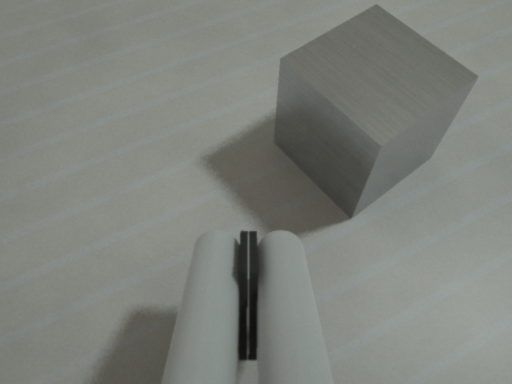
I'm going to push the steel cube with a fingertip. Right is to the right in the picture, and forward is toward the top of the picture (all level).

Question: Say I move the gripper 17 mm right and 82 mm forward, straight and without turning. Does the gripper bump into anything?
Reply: Yes

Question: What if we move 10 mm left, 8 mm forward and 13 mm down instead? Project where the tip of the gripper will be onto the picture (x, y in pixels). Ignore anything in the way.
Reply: [212, 261]

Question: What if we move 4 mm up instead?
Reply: [248, 266]

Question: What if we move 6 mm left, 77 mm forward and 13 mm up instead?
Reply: [230, 21]

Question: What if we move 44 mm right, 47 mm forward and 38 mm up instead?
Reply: [441, 22]
